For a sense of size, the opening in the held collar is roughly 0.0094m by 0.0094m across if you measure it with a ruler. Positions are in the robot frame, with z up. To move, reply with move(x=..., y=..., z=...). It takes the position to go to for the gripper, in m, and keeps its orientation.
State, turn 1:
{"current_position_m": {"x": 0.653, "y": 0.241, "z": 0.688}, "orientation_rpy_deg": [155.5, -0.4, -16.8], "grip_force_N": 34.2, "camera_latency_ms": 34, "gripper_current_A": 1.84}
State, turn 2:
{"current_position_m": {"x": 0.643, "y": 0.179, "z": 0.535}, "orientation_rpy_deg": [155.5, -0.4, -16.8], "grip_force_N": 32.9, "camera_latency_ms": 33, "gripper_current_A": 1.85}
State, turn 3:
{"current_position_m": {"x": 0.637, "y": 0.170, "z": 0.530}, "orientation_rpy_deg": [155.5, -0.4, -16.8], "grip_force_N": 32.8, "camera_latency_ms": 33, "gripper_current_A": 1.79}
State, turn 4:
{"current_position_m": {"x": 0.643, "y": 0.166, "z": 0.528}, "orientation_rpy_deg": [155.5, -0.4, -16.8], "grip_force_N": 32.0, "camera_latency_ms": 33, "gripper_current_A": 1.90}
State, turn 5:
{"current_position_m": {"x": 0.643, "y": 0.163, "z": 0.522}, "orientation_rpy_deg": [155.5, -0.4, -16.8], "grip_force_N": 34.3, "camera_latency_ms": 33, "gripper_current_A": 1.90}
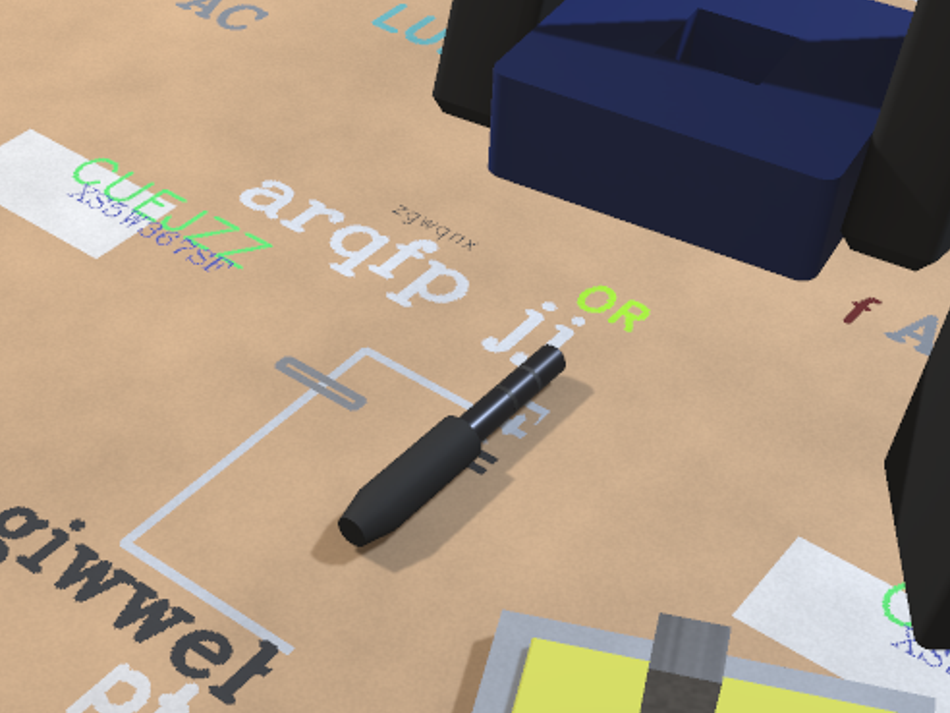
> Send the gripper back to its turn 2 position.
move(x=0.643, y=0.179, z=0.535)
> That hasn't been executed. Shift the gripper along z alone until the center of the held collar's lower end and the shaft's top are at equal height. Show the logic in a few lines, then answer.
Now at {"x": 0.643, "y": 0.163, "z": 0.522}
Move by {"x": 0.000, "y": 0.000, "z": -0.066}
x: 0.643 + 0.000 = 0.643
y: 0.163 + 0.000 = 0.163
z: 0.522 - 0.066 = 0.456
So: move(x=0.643, y=0.163, z=0.456)
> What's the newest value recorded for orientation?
[155.5, -0.4, -16.8]
